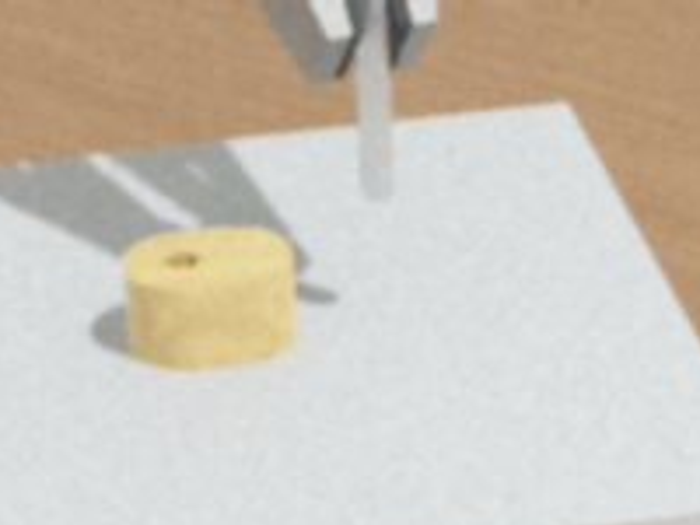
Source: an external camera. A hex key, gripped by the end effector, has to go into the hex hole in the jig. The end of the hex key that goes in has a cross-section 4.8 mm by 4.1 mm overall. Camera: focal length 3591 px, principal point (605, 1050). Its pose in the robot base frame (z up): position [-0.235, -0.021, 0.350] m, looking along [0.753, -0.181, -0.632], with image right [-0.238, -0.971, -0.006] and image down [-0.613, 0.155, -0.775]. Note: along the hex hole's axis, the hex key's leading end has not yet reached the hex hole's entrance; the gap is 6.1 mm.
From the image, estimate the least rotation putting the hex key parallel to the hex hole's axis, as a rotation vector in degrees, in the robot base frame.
[0, 0, 0]
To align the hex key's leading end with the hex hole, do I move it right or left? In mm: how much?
left, 26 mm
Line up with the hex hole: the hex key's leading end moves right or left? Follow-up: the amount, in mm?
left, 26 mm
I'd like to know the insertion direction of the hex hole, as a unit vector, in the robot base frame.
[0.00, 0.00, -1.00]
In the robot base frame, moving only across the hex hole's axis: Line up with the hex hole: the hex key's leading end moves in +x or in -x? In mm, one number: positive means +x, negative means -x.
0
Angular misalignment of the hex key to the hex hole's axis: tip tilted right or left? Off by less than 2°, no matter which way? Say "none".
none
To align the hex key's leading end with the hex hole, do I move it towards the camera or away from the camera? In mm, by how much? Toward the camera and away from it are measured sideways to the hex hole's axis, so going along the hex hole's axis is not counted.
towards, 3 mm
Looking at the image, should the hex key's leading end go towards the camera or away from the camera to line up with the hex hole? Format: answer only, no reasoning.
towards
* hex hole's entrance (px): (181, 260)
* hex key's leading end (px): (378, 195)
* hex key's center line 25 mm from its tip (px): (368, 14)
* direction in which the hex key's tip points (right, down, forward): [0.01, 0.77, 0.63]
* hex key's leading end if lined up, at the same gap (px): (177, 217)
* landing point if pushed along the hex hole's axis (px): (380, 238)
